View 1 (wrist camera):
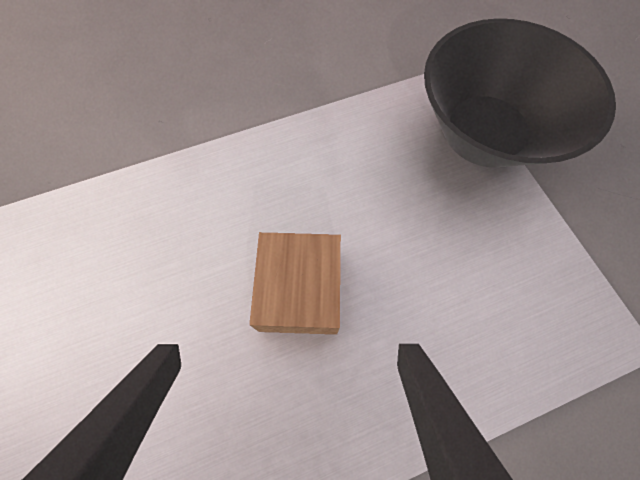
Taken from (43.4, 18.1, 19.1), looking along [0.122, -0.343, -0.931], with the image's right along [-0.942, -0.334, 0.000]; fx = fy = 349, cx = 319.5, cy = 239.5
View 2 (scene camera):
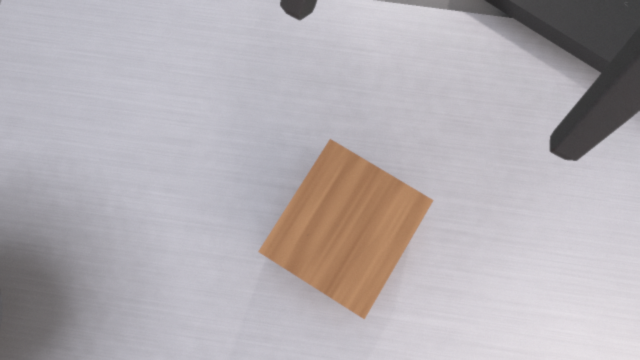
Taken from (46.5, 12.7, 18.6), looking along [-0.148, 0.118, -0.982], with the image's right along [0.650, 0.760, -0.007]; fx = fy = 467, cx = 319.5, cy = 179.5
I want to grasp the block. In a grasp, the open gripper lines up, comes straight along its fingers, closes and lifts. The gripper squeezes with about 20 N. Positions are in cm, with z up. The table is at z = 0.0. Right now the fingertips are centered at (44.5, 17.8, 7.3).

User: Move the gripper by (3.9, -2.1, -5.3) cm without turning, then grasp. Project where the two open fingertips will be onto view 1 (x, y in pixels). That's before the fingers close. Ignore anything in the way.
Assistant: (170, 292) and (310, 291)

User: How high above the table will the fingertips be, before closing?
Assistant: 1.9 cm

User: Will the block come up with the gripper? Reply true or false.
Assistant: false

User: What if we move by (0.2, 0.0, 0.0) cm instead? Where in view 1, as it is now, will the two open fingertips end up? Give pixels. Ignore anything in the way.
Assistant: (173, 352) and (390, 352)

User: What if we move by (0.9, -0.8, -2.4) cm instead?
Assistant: (192, 330) and (368, 330)

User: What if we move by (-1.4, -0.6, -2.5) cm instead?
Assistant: (242, 356) and (421, 356)

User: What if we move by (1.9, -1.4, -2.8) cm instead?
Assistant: (180, 309) and (349, 309)

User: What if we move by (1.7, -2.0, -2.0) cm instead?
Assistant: (184, 293) and (359, 292)

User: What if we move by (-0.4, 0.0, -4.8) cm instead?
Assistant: (228, 364) and (384, 364)

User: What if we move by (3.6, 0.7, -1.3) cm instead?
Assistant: (95, 342) and (290, 341)
